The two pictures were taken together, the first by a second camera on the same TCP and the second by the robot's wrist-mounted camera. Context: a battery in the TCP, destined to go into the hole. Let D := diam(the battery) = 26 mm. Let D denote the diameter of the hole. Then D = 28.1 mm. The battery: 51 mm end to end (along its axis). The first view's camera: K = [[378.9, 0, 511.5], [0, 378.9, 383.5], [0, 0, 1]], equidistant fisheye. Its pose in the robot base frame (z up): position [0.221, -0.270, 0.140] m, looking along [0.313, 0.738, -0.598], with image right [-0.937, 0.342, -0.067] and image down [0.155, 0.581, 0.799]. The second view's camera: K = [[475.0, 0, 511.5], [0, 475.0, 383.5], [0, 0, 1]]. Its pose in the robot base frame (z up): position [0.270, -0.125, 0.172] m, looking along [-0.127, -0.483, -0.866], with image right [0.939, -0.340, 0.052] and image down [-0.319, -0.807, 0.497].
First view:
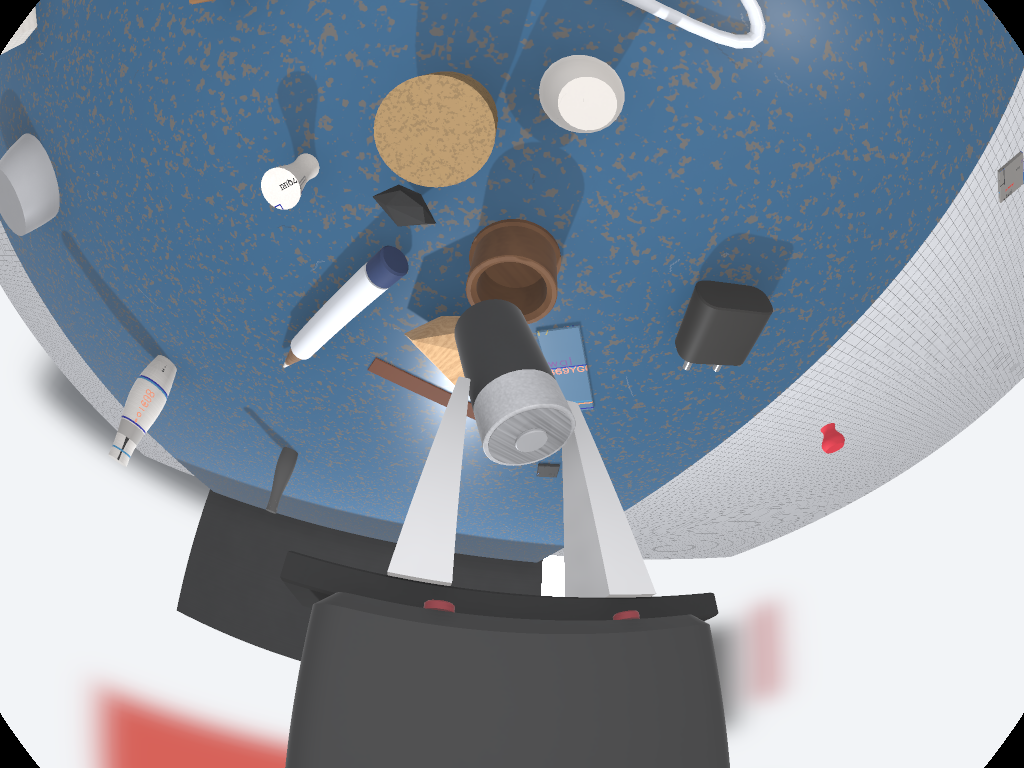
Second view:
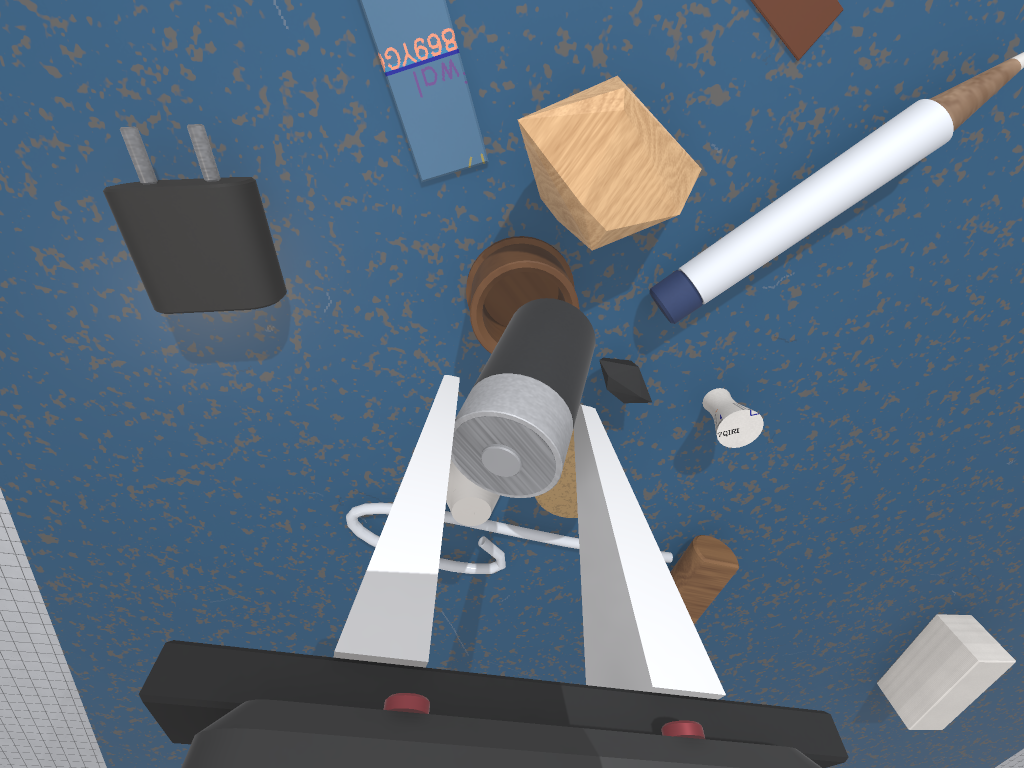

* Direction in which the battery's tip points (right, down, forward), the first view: [-0.26, -0.68, 0.68]
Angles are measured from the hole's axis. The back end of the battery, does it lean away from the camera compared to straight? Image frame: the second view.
Yes
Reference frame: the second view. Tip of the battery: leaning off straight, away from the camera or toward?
Toward
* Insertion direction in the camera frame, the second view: [-0.05, -0.50, 0.87]
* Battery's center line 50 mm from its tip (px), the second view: (502, 458)
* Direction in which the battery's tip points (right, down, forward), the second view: [0.27, -0.59, 0.76]
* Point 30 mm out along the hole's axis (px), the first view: (505, 350)
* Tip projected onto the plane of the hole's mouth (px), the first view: (495, 294)
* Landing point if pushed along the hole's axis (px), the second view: (544, 313)
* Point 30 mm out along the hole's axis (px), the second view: (533, 355)
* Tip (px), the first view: (490, 329)
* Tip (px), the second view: (551, 337)
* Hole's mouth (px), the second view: (525, 315)
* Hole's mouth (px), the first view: (511, 293)
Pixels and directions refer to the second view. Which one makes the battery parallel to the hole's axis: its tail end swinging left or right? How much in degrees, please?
Right, 20°
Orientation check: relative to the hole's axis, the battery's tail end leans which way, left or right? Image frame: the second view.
Left
